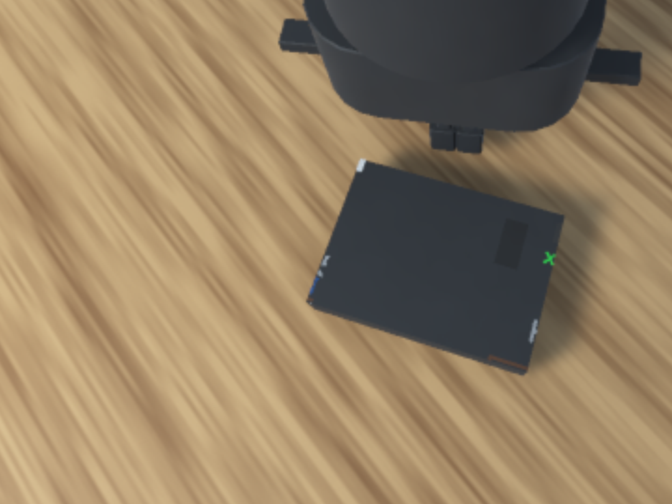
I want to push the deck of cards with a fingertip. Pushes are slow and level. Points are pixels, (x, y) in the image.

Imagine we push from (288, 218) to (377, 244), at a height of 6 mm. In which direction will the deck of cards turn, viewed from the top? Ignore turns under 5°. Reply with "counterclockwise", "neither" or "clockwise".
neither
